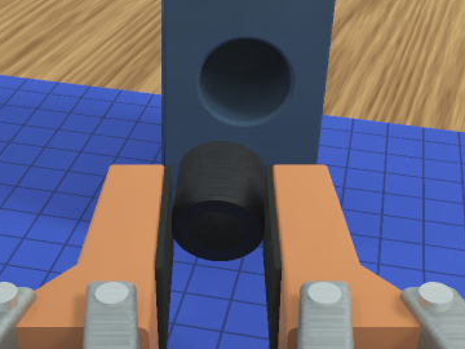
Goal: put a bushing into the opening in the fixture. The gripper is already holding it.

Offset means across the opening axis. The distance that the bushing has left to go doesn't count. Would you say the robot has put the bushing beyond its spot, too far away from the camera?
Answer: Yes

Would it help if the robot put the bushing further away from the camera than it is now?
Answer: No

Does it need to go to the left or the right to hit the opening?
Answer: right

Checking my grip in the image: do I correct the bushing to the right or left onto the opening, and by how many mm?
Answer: Right, 5.3 mm

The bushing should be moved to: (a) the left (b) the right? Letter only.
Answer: b

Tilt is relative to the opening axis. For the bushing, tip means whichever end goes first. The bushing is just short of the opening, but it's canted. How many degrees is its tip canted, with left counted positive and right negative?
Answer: -4°

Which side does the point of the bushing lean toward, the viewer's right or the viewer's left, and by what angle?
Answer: The viewer's right, 4°

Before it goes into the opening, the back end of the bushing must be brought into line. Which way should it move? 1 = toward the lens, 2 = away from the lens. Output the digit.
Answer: 1

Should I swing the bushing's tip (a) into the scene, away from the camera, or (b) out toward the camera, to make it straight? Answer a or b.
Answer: a
